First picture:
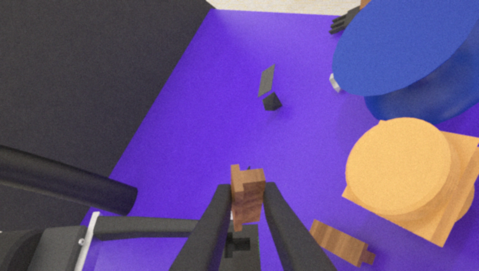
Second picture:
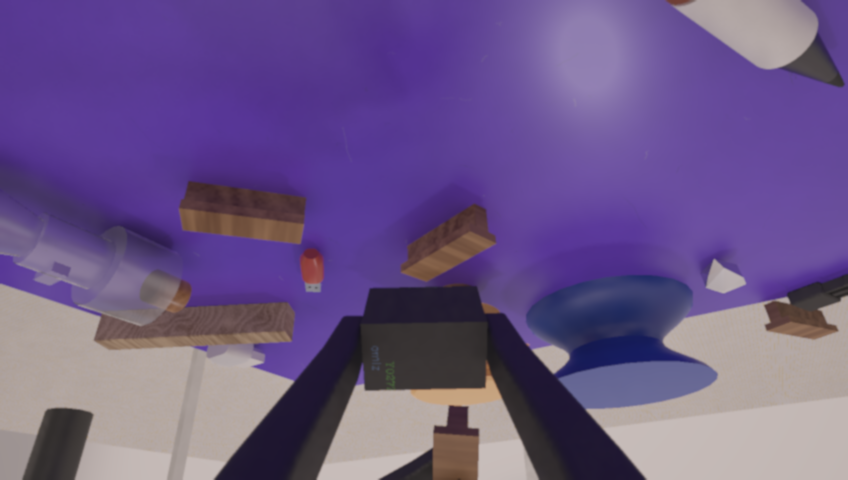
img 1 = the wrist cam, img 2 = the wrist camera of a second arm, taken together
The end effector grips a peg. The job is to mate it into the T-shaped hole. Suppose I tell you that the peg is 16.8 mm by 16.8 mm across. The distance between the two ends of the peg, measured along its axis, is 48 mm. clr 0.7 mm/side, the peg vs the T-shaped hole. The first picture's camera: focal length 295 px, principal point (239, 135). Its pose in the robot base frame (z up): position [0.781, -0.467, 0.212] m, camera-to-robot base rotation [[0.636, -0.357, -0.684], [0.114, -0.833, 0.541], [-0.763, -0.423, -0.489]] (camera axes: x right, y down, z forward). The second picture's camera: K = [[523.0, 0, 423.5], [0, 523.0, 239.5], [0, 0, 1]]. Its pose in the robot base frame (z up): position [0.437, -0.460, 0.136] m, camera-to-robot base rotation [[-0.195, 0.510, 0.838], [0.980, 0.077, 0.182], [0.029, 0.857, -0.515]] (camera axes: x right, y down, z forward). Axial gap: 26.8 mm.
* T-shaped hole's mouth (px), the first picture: (237, 244)
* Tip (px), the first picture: (245, 217)
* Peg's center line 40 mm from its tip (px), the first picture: (248, 184)
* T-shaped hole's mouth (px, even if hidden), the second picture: (439, 365)
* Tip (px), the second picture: (457, 419)
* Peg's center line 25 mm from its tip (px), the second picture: (456, 472)
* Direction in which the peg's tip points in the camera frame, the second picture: [-0.01, -0.94, -0.34]
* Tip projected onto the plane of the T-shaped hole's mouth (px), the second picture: (457, 355)
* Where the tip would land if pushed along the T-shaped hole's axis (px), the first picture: (246, 234)
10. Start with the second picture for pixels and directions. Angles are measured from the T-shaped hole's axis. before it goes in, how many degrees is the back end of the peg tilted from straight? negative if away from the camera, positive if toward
-3°
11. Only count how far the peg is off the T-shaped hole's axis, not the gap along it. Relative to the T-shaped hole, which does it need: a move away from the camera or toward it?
toward
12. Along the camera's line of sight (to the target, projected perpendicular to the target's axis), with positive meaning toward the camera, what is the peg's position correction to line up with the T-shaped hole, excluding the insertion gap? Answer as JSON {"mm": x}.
{"mm": 7.3}
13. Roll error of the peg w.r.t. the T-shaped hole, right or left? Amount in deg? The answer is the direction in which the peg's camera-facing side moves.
Left, 7°
